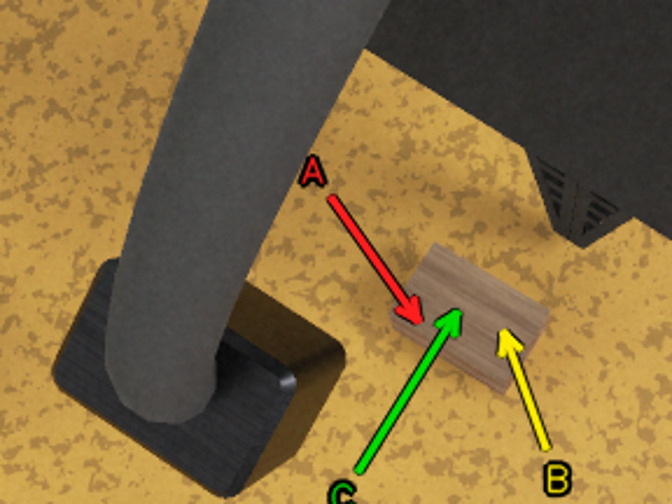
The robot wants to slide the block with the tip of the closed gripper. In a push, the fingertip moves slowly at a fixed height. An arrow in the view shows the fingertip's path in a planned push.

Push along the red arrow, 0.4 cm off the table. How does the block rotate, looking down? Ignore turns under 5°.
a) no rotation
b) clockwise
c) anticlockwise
c

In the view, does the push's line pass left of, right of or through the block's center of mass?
Left of it

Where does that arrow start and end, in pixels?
From (331, 198) to (417, 319)
